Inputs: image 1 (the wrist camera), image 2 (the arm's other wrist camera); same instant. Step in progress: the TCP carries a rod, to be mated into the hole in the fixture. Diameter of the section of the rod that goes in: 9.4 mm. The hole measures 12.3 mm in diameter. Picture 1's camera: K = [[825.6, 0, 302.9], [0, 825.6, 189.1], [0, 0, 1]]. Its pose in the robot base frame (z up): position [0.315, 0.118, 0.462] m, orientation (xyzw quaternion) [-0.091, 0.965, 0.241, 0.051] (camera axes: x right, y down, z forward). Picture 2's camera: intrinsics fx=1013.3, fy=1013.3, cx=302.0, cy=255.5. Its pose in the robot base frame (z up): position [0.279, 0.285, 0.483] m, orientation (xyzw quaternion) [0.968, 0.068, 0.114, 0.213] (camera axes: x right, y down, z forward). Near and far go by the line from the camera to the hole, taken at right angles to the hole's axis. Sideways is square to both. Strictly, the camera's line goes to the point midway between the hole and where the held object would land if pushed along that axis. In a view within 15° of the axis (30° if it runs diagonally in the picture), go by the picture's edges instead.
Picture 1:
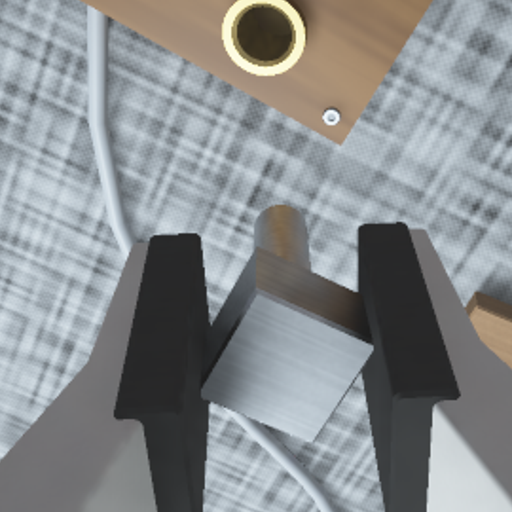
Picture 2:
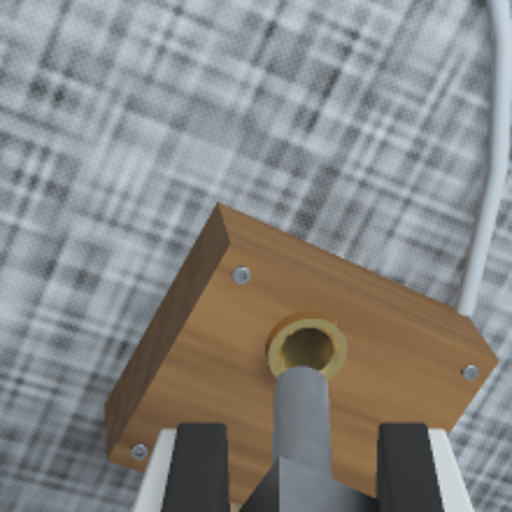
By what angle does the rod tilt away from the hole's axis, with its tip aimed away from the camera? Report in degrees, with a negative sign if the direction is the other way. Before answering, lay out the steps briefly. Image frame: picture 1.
Tip at (280, 226)
30 mm back along its center line: (283, 314)
If it were straight, that would be at (246, 328)
The difference has a component of 25.2 px toward the camera
At about 5.53 px/mm, that's 25.2 / 5.53 = 4.6 mm
Its tail end leans asin(4.6 / 30) = 9° that way, so its tip points away from the camera
Final answer: +9
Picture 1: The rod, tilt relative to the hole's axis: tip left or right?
left
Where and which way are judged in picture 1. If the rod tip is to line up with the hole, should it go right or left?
left
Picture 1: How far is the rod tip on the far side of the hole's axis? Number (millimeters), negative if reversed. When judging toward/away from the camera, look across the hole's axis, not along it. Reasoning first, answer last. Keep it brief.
Picture 1: tip at (280, 226), hole at (263, 35)
Picture 2: tip at (301, 384), hole at (308, 354)
Let g be the gap along the axis, d the offset away from picture 1's camera, and s the offset to the right in picture 1
s ≈ 18.5 mm
In picture 1 it looks 26.6 mm out along the axis: 0.34 g + 0.93 d - 0.14 s = 26.6
In picture 2 it looks 4.6 mm out along the axis: 0.55 g - 0.61 d - 0.58 s = 4.6
Solving: g = 44.6 mm, d = 15.1 mm
Final answer: +15.1
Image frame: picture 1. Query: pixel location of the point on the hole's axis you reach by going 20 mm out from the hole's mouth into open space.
(244, 65)
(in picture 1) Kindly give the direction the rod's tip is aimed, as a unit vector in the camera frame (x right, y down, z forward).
[-0.04, -0.38, 0.92]
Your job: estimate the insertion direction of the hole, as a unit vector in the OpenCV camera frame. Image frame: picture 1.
[0.14, -0.46, 0.88]
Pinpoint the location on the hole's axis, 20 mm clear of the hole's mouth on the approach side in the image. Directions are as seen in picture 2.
(327, 403)
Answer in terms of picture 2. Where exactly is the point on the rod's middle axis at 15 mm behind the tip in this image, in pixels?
(301, 442)
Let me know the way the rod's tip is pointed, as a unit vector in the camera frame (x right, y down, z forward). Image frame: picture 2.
[-0.01, -0.51, 0.86]
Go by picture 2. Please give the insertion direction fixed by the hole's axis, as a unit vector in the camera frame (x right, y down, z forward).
[-0.19, -0.43, 0.88]
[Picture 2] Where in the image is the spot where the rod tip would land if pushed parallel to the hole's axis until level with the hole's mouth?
(261, 272)
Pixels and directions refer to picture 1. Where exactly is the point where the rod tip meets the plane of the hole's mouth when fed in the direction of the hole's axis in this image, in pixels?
(313, 128)
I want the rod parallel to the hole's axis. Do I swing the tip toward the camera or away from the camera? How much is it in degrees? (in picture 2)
1° away
